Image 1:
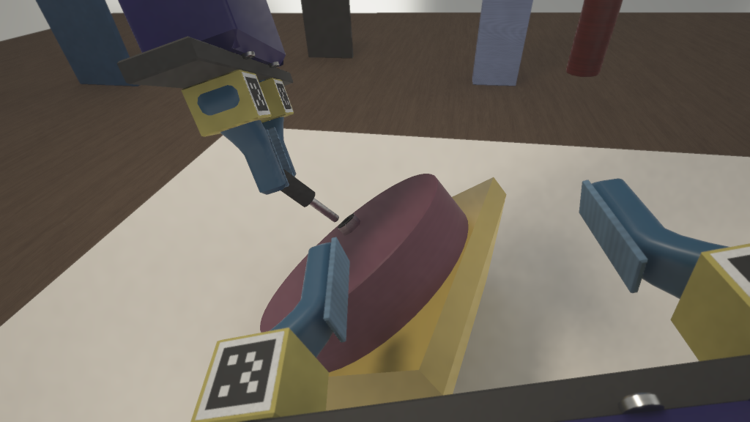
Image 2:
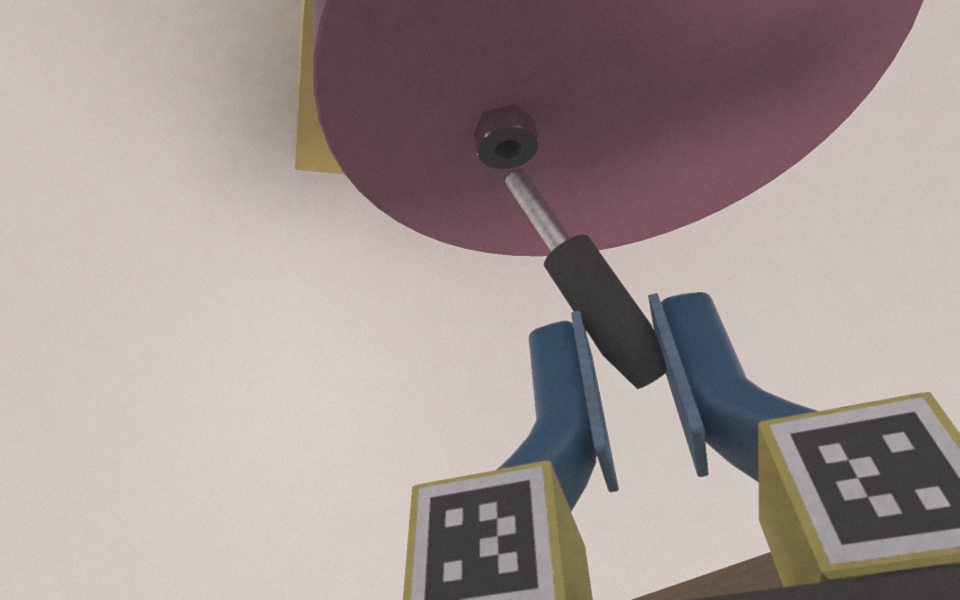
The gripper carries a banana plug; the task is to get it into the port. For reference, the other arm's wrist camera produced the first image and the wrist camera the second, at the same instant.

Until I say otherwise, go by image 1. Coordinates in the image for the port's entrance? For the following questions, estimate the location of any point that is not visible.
(346, 220)
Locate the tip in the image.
(337, 219)
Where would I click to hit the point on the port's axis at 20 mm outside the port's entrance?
(319, 190)
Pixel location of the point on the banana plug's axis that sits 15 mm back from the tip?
(314, 202)
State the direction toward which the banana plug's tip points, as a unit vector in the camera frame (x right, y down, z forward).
[0.67, 0.54, 0.51]
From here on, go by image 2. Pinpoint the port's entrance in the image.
(507, 149)
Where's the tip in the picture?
(513, 174)
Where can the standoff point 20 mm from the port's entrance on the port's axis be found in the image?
(525, 246)
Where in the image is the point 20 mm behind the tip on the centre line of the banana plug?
(573, 261)
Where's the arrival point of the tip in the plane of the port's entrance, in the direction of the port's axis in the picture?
(510, 160)
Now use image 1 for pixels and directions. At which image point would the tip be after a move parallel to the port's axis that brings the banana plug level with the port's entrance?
(341, 224)
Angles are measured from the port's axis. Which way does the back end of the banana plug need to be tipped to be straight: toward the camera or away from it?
The back end needs to be tipped away from the camera.
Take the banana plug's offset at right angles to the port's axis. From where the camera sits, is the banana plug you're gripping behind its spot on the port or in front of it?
Behind
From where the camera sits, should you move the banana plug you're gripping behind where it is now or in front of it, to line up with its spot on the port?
In front
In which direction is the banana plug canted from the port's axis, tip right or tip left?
Right
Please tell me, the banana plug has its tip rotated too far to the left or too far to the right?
Too far to the right.
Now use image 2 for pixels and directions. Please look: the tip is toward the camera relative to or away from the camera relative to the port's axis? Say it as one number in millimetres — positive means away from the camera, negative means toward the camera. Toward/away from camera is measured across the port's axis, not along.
3
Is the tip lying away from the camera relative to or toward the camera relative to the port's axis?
Away
